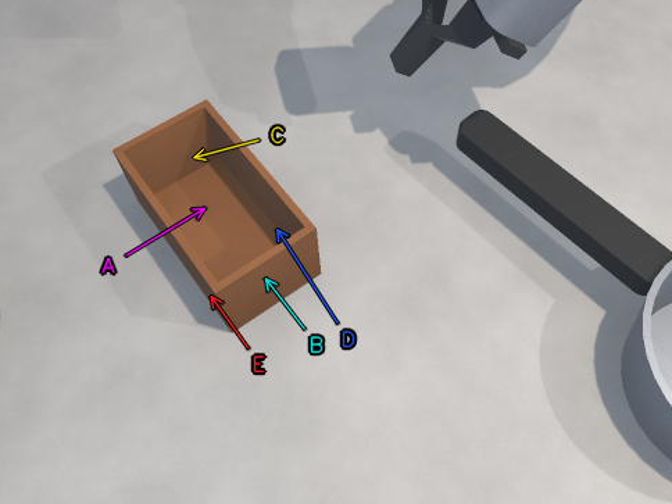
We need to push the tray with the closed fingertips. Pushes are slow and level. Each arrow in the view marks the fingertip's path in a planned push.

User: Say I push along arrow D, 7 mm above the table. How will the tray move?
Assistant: It slides, and turns counterclockwise by about 20° (seen from above).

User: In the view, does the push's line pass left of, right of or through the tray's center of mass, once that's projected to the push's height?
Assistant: Right of it

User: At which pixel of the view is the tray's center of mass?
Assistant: (220, 217)

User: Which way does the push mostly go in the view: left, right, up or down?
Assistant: up
